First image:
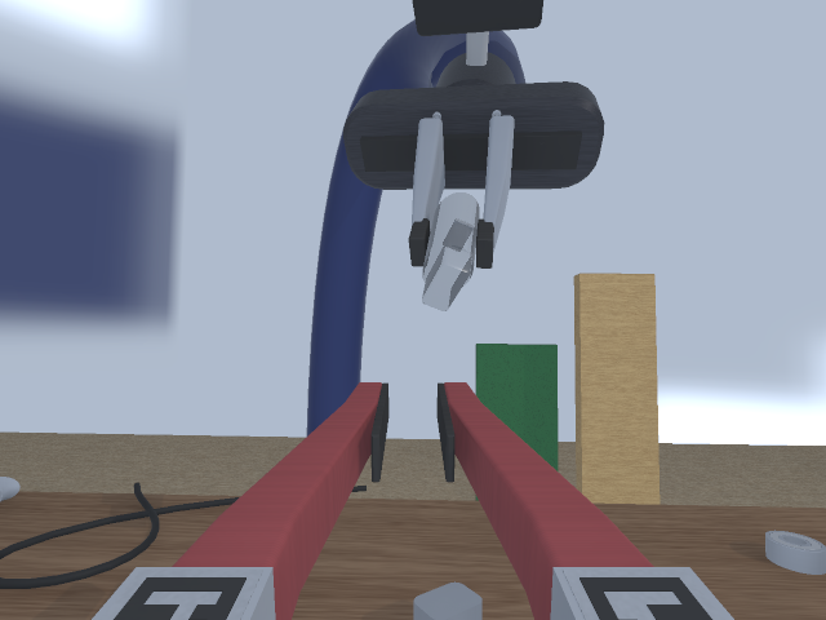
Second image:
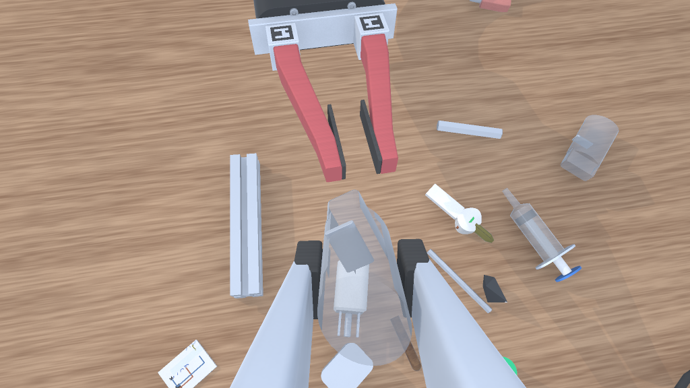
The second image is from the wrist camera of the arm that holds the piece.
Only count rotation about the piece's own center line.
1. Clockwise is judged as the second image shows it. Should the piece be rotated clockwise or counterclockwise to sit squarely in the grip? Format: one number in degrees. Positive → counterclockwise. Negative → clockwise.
-25.7

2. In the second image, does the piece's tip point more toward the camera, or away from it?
Away

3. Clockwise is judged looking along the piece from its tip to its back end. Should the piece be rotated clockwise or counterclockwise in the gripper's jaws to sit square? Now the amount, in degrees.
Counterclockwise, 25.7°

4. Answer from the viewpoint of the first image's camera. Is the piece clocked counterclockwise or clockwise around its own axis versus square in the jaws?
Clockwise

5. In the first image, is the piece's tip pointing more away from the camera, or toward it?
Toward
